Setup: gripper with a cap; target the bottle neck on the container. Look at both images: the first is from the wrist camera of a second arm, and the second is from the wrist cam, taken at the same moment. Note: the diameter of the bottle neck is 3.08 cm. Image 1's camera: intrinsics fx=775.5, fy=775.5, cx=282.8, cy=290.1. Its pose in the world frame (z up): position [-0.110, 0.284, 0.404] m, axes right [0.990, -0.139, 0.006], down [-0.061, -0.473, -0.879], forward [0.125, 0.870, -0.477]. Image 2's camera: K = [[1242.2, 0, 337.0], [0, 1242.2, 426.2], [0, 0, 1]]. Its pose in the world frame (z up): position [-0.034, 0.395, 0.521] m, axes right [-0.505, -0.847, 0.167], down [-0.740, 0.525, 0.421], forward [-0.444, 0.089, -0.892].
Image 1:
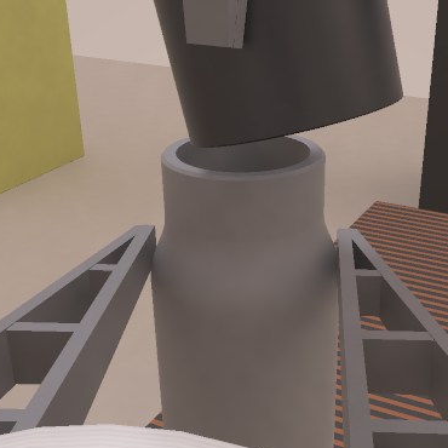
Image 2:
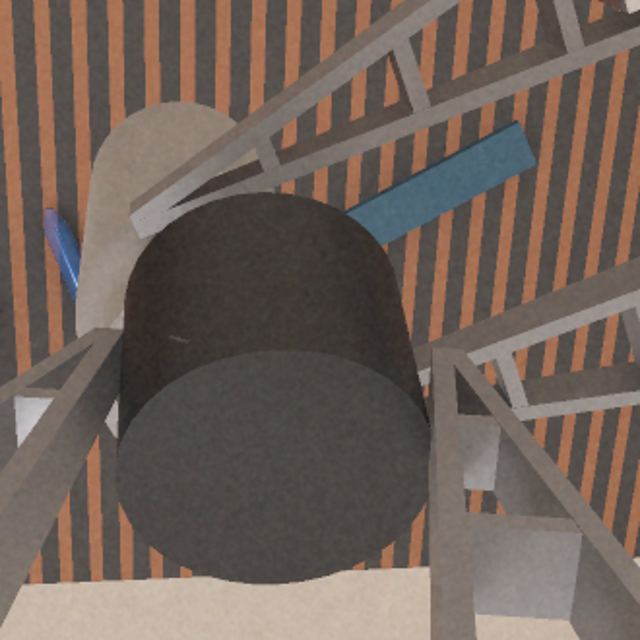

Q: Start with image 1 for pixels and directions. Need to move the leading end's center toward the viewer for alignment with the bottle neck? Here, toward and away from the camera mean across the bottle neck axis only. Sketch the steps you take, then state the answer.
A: Image 1: leading end at (296, 119), bottle neck at (243, 151)
Image 2: leading end at (263, 311), bottle neck at (204, 382)
Let g be the gap along the axis, d the offset away from image 1's camera, and s the offset to the right in image 1
s ≈ 9.4 mm
In image 1 it looks 5.0 mm out along the axis: 0.96 g + 0.29 d - 0.01 s = 5.0
In image 2 it looks 8.8 mm across the axis (right is positive): -0.94 d - 0.34 s = 8.8
Solving: g = 9.2 mm, d = -12.8 mm
=> No
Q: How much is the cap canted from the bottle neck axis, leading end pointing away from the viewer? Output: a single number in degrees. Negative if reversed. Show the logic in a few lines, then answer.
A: If it were straight, the cap would be seen about 75° from end-on
It's seen about 84° from end-on
Its tail end leans 84 - 75 = 9° away from the viewer, so its leading end points toward the viewer
=> -9
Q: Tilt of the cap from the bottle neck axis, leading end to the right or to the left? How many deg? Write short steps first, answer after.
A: Leading end at (296, 119)
10 mm back along its center line: (283, 58)
If it were straight, that would be at (297, 58)
The difference has a component of 13.6 px to the left
At about 6.16 px/mm, that's 13.6 / 6.16 = 2.2 mm
Its tail end leans asin(2.2 / 10) = 13° that way, so its leading end points to the right
=> Right, 13 degrees
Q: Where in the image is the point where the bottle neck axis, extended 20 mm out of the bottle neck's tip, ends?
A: (241, 40)
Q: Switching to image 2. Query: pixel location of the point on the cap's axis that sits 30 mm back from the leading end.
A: (276, 466)
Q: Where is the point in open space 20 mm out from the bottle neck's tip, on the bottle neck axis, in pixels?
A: (211, 445)
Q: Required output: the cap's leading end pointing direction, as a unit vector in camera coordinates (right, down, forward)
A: [-0.10, -0.66, 0.75]
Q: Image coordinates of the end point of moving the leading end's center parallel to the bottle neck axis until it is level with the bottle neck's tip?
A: (257, 287)
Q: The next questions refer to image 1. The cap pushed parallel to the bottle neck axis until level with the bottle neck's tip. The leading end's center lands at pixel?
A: (295, 172)
